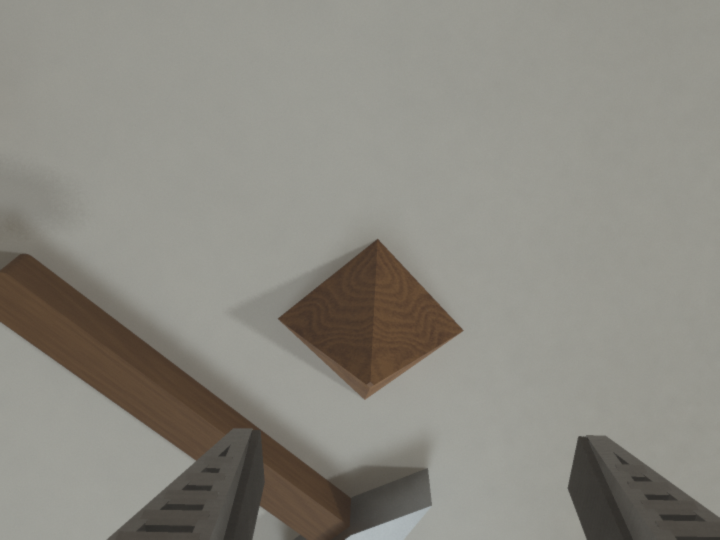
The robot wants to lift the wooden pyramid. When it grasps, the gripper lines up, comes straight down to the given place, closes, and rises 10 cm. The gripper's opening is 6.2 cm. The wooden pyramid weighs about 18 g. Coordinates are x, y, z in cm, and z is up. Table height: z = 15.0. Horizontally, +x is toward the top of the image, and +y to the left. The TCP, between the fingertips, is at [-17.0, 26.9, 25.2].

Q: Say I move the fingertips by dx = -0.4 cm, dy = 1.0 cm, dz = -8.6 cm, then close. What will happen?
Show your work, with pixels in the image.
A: Open fingertips: [275, 281] and [463, 284]
Their height above the table: 1.5 cm
Way in: clear.
The fingers overlap it by 0.2 cm from their tips.
They meet a corner or a slope.
That's too steep for friction to hold.
Answer: It slips out of the fingers as they lift.
